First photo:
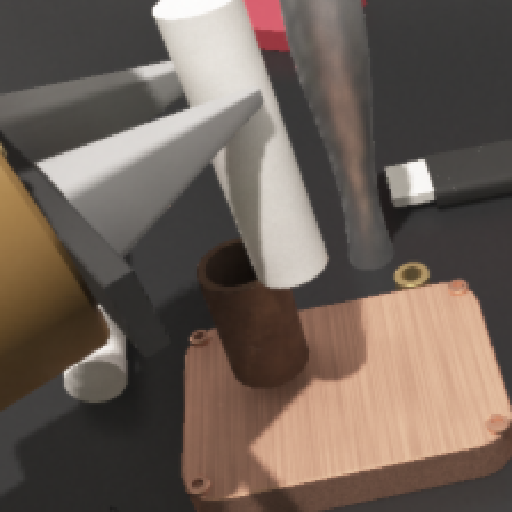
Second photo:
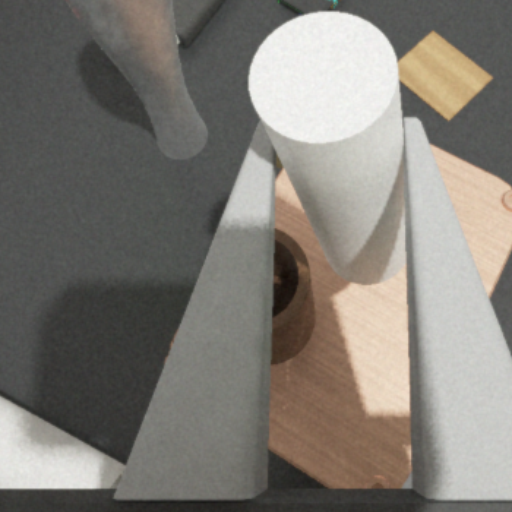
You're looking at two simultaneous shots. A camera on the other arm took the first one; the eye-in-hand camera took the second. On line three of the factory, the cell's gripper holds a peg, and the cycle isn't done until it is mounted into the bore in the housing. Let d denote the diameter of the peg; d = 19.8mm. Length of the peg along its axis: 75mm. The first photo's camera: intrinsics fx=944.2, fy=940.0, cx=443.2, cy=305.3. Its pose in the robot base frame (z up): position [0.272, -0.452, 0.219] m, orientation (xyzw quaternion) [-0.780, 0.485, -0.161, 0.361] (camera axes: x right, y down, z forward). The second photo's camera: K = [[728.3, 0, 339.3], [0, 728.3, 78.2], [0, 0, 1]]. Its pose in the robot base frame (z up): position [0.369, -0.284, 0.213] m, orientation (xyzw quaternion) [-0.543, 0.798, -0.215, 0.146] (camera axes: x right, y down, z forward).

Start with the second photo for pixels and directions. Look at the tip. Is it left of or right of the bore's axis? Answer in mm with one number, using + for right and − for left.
26
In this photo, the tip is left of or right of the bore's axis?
Right
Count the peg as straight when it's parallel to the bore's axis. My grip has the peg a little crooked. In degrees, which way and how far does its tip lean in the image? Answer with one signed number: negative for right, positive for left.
-6°
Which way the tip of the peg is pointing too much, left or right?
It points too much to the right.
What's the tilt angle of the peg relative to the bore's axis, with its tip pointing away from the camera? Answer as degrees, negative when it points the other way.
0
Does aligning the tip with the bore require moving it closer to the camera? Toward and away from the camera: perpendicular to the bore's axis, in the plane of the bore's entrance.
Yes
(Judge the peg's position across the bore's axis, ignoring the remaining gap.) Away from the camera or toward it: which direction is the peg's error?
Away from the camera.
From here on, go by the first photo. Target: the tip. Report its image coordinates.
(292, 265)
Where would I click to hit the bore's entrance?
(238, 263)
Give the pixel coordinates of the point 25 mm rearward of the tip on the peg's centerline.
(264, 188)
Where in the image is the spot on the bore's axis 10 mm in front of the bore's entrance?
(230, 237)
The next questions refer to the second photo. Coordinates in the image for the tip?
(367, 240)
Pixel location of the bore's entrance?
(255, 277)
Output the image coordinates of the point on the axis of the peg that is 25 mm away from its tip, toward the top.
(357, 202)
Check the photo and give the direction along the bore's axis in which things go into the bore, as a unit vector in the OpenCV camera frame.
[0.00, 0.50, 0.86]
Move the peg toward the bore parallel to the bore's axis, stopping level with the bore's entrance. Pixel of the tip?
(365, 255)
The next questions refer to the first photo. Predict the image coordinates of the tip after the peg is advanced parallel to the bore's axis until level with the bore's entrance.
(301, 296)
